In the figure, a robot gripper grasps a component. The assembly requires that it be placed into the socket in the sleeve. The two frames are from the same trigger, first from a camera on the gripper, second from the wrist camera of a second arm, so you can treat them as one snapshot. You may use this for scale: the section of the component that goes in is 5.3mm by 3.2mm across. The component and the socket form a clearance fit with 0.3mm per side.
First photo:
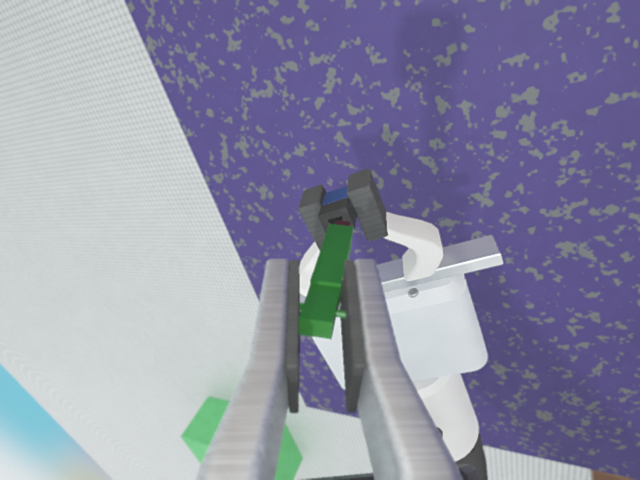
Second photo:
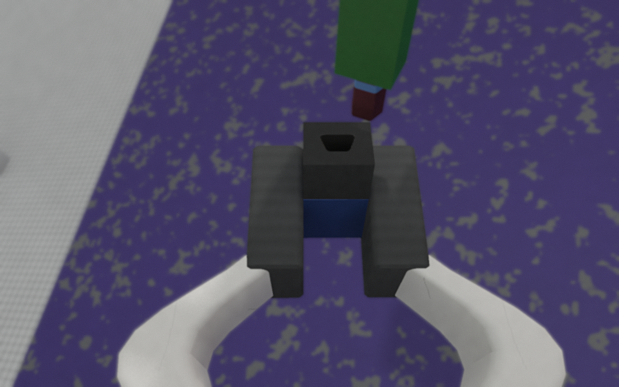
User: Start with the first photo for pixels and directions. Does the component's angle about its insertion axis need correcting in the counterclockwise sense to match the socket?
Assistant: Yes.

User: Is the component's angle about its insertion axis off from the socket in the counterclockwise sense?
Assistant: No.

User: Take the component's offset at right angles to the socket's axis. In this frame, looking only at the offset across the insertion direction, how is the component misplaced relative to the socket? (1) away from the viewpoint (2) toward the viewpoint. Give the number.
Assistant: 2

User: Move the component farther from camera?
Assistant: Yes

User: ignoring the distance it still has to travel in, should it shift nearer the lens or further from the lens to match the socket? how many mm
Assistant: further from the lens, 2.9 mm

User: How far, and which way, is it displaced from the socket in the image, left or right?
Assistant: 2.8 mm right

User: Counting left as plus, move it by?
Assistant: 2.8 mm

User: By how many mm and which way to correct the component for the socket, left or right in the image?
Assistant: 2.8 mm left

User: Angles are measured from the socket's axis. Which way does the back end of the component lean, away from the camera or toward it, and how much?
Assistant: Toward the camera, 3 degrees.

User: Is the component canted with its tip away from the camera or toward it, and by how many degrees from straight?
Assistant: Tip away from the camera, 3°

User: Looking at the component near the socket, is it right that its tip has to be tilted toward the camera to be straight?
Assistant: Yes
